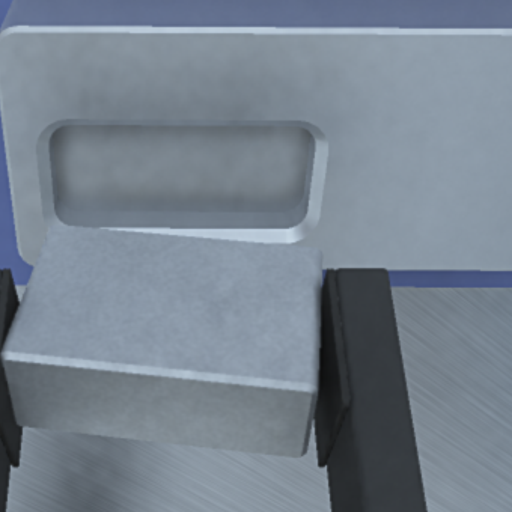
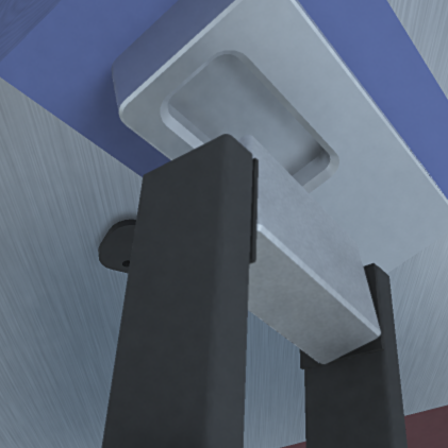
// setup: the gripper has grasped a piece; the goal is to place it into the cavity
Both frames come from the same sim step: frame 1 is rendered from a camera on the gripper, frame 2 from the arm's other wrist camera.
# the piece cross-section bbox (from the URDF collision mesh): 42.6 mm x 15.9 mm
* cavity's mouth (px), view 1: x=181, y=184
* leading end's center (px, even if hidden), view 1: x=183, y=271
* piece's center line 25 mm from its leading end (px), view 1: x=159, y=389
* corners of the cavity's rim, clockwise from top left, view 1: x=45, y=129, x=319, y=131, x=306, y=234, x=55, y=233
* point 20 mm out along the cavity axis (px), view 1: x=183, y=244
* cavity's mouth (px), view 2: x=257, y=140
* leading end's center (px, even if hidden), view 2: x=280, y=210
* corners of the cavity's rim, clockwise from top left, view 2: x=161, y=111, x=229, y=51, x=338, y=165, x=279, y=209
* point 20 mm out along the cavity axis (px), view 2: x=279, y=190
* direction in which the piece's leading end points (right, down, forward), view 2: [-0.09, -0.70, 0.71]
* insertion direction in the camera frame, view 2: [-0.28, -0.71, 0.65]
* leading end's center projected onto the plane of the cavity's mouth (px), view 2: x=253, y=144
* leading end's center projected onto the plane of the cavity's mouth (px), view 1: x=181, y=191
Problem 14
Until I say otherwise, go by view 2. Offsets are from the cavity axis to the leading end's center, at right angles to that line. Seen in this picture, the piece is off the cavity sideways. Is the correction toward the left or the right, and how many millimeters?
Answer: Toward the right, 1.4 mm
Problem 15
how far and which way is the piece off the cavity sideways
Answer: 1.4 mm left
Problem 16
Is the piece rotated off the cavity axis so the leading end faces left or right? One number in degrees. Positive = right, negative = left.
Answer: 9
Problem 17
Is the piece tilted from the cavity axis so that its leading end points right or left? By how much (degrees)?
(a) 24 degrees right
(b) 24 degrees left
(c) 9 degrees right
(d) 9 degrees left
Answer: c
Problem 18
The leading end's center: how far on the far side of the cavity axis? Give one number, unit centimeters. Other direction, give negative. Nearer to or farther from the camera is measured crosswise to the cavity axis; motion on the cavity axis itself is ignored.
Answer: 0.05
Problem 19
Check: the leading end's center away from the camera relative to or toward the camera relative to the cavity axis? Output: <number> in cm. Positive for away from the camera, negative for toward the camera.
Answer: 0.05
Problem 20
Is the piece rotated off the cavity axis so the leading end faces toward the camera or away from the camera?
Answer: away
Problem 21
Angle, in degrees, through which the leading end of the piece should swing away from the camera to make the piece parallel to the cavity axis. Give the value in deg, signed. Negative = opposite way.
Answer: -6
